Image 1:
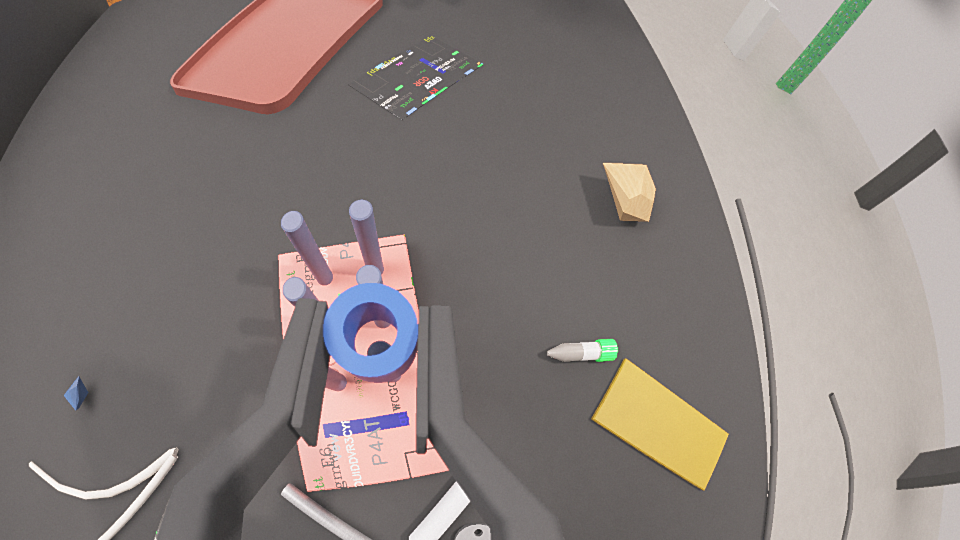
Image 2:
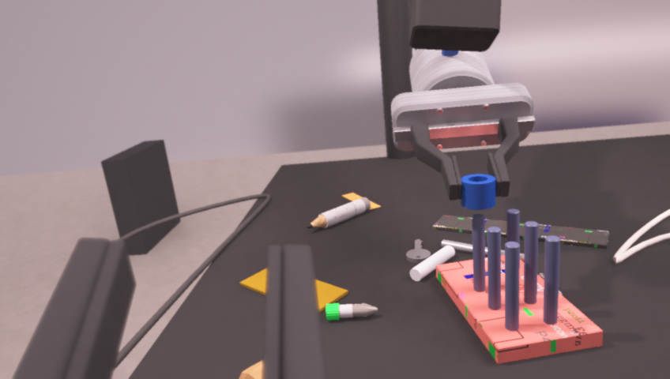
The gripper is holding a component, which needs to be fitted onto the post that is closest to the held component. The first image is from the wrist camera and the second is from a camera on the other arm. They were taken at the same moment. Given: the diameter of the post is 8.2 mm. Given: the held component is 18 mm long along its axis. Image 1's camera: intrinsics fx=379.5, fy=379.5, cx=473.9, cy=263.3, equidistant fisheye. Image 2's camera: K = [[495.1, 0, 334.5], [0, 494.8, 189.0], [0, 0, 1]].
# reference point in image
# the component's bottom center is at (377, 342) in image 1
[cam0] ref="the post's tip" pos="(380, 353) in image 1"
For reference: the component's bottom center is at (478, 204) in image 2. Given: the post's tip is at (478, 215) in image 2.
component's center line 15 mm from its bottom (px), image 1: (371, 331)
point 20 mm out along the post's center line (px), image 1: (372, 340)
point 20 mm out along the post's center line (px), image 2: (477, 187)
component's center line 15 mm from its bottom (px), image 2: (477, 182)
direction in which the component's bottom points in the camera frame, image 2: [0.10, 0.95, 0.29]
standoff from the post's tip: 9 mm
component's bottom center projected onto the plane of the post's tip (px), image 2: (478, 216)
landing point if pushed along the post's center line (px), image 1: (380, 348)
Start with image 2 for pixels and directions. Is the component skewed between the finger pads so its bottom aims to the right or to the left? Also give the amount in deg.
0.0 degrees
